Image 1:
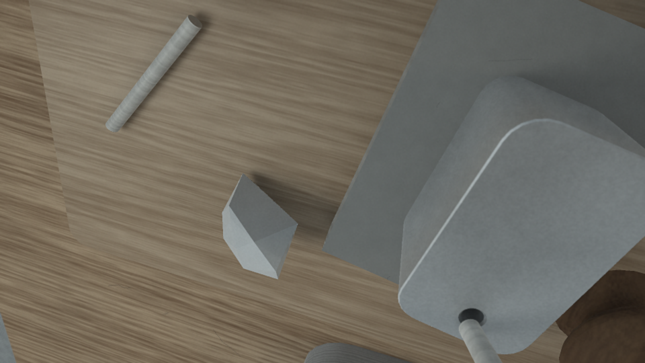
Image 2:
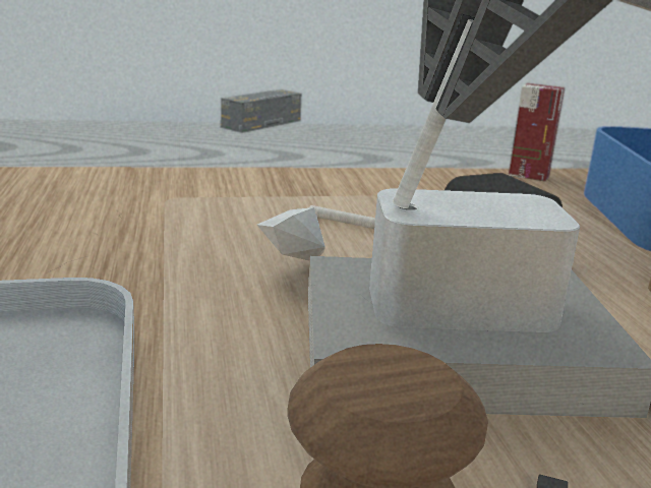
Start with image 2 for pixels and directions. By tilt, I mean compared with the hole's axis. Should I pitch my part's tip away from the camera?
No.
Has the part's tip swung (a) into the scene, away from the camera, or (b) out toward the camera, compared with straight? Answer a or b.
a
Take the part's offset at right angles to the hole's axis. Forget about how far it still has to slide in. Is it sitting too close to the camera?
Yes
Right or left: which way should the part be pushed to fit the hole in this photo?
It should be pushed to the right.
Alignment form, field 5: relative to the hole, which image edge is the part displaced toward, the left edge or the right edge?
Left edge
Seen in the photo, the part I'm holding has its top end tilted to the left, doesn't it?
No
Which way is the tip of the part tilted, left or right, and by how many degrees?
Left, 16 degrees
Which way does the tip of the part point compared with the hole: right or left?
Left
